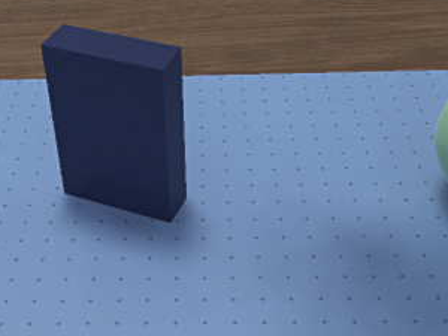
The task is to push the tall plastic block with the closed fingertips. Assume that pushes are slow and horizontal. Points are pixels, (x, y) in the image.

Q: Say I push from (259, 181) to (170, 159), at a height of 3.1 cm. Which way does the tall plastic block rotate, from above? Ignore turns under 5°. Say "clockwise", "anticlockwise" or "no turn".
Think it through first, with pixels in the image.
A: In the image, it goes mostly left.
The center of mass is at (118, 126). Projected to the push's height, it's at (120, 146).
The push's line passes through the center of mass.
Pushing left, through the center of mass, slides it with almost no turn.
Answer: no turn
